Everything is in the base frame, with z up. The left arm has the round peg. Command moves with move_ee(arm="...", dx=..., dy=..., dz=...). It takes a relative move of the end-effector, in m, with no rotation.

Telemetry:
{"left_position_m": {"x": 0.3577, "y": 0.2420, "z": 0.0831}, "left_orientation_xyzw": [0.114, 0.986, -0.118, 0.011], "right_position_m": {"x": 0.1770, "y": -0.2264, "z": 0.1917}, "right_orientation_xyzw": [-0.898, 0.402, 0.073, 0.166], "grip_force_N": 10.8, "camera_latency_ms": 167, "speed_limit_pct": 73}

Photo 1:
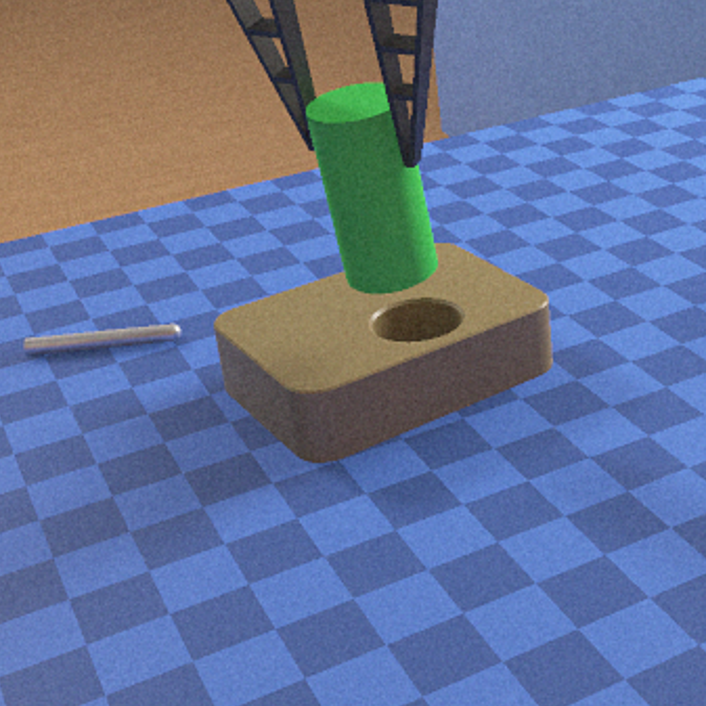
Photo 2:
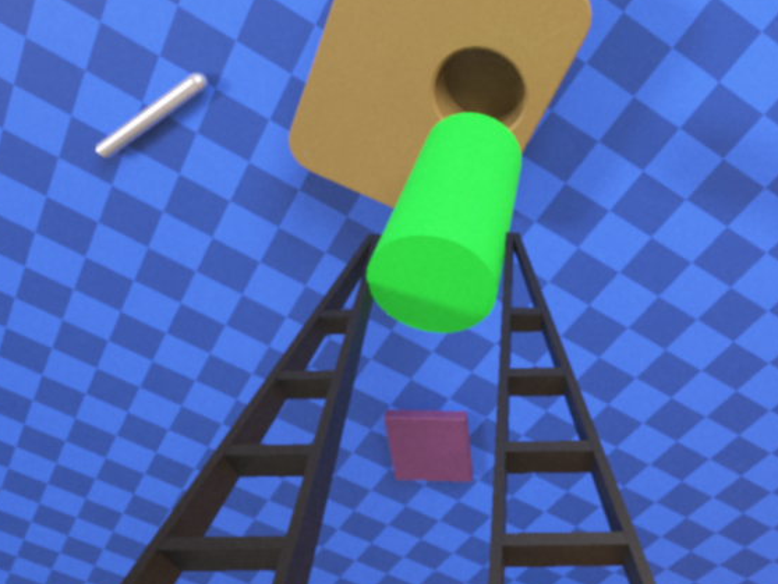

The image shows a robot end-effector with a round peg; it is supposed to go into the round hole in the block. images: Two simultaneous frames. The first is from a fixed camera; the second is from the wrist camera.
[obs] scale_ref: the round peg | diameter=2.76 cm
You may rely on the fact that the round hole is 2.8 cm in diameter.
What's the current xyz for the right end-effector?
{"x": 0.1770, "y": -0.2264, "z": 0.1917}
